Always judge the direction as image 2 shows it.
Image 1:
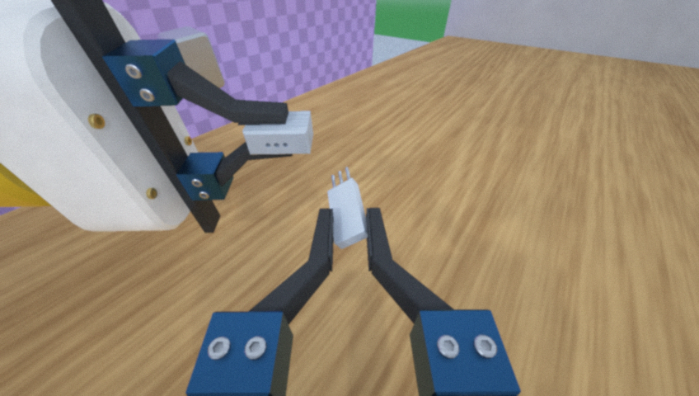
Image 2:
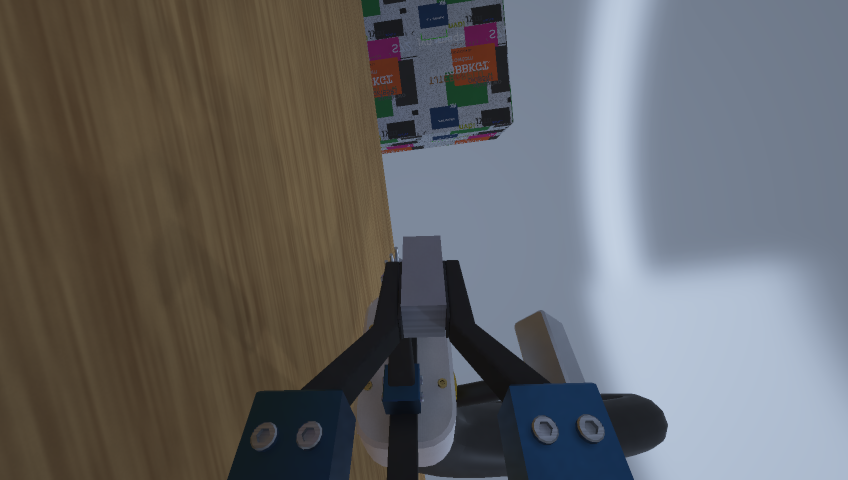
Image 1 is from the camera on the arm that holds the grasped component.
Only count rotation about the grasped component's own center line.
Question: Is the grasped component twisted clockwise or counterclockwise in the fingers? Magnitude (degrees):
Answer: Clockwise, 29 degrees
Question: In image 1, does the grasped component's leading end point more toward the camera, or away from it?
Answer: Away
